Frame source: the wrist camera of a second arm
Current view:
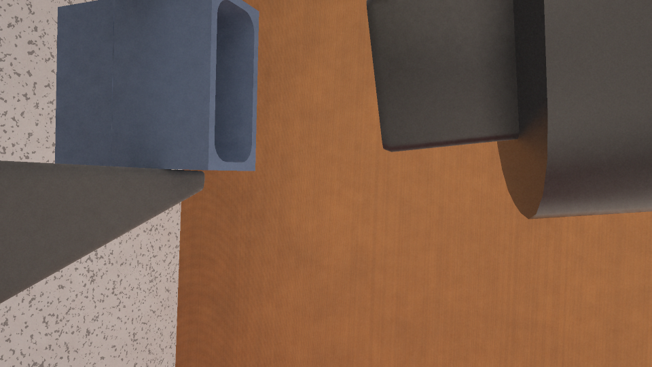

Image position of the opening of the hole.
[235, 84]

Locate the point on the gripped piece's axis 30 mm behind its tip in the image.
[586, 46]

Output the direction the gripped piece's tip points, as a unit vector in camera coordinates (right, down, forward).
[-0.97, 0.09, 0.23]

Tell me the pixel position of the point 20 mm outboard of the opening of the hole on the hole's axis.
[344, 77]

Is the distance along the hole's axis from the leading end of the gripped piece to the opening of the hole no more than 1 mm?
No

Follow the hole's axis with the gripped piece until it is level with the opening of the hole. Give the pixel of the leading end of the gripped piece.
[245, 84]

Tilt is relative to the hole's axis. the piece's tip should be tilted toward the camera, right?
no

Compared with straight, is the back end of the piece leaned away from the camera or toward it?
Away from the camera

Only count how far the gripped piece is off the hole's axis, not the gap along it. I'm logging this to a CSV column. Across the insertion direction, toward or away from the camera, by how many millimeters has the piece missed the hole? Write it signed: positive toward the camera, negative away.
-3

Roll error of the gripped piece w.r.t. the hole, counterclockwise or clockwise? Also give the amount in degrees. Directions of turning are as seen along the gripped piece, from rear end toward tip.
Counterclockwise, 14.3°

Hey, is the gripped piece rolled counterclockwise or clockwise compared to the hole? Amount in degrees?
Counterclockwise, 14.3°
